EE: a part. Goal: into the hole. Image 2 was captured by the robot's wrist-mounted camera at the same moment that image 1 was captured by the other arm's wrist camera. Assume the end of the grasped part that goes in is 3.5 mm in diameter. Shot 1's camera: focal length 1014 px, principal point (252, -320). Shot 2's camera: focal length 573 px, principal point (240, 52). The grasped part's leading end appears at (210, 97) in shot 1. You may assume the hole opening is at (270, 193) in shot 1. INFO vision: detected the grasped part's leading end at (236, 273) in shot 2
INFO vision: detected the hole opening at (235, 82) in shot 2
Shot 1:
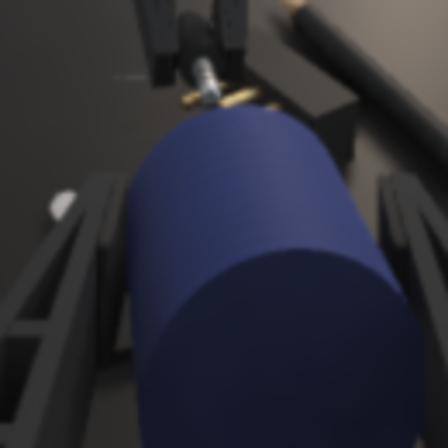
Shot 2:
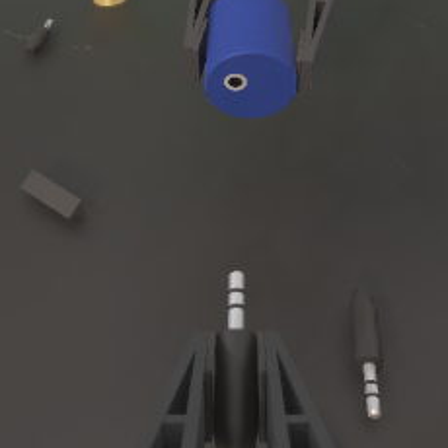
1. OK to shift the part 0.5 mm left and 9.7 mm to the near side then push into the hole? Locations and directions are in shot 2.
Yes. It's already straight, so go ahead.
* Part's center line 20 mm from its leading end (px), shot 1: (197, 55)
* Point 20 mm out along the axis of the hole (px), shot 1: (244, 122)
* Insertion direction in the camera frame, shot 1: [0.17, 0.00, -0.99]
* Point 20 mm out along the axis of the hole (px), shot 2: (235, 135)
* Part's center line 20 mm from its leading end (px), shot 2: (236, 367)
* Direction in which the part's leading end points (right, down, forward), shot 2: [0.00, -0.65, 0.76]
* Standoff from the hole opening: 53.0 mm
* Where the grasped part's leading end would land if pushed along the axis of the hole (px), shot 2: (237, 105)
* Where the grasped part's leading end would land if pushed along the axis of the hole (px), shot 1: (266, 272)
